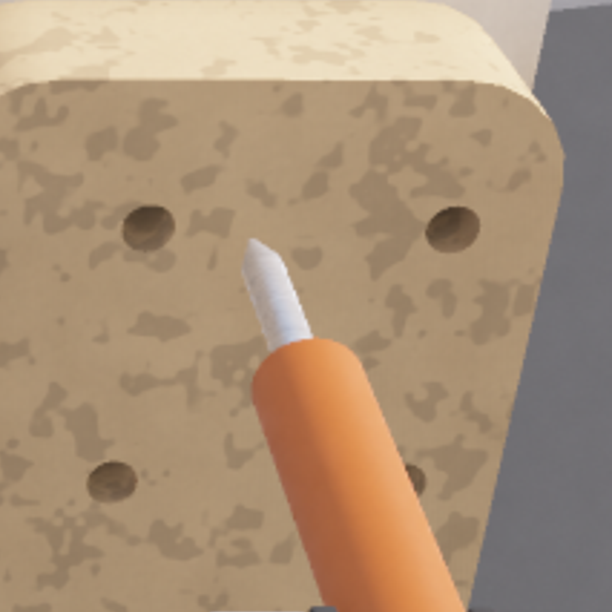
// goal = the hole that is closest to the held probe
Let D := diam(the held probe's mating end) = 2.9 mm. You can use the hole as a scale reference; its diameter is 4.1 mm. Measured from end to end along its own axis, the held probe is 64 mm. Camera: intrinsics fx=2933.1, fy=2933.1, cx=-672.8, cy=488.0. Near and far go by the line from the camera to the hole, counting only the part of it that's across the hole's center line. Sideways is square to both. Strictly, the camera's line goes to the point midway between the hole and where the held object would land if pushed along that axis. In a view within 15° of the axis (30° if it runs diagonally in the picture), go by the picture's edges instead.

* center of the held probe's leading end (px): x=251, y=240
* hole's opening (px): x=148, y=228
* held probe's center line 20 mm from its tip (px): x=304, y=377
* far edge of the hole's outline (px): x=157, y=249
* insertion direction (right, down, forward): [0.05, -0.53, 0.85]
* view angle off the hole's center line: 29°
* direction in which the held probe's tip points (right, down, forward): [0.09, -0.53, 0.84]
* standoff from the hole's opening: 11 mm
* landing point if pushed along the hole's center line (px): x=219, y=174
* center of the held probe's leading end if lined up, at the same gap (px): x=176, y=296

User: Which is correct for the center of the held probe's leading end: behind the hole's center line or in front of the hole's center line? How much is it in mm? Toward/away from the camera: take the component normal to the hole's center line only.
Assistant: 2 mm in front

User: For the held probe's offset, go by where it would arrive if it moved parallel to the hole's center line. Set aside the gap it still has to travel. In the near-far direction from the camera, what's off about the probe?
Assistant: It's too near the camera.
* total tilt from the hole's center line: 2°
